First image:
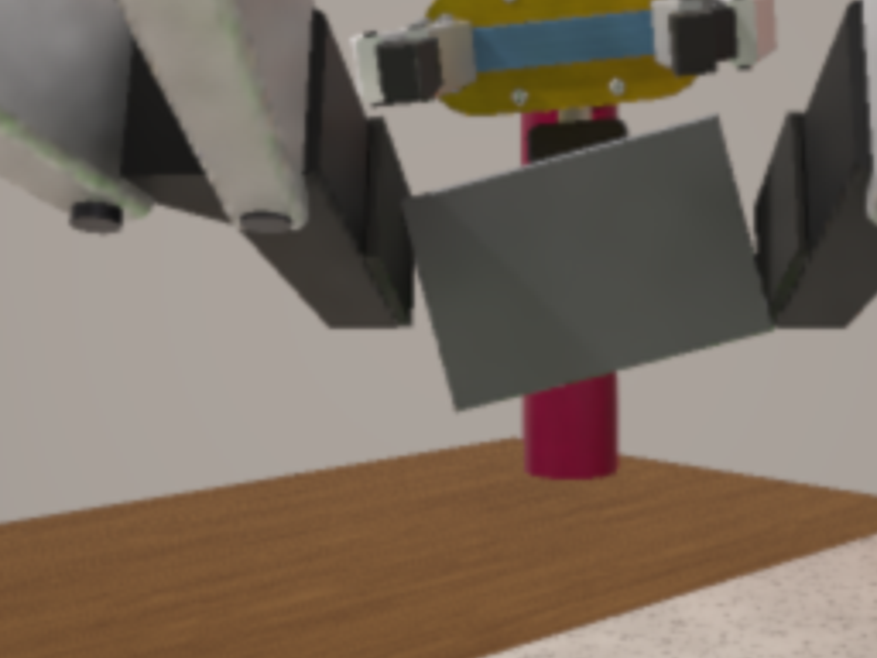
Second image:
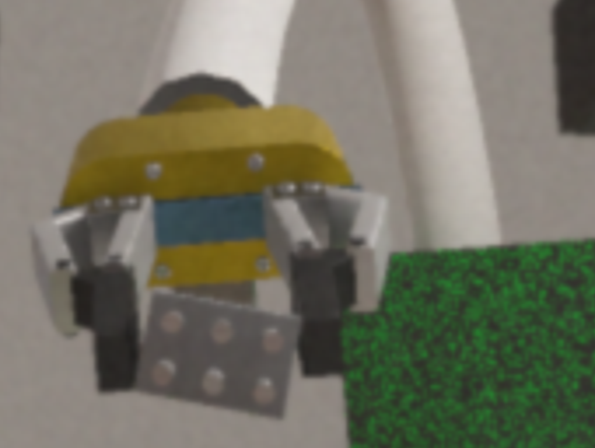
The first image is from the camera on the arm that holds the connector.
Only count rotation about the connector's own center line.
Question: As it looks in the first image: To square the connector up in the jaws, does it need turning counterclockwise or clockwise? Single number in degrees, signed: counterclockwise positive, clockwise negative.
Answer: -15
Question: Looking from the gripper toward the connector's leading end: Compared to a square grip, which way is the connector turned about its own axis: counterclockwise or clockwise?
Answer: counterclockwise
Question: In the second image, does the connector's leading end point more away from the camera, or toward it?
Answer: toward
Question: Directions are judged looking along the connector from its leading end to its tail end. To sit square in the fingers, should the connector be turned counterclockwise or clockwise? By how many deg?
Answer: counterclockwise, 15 degrees
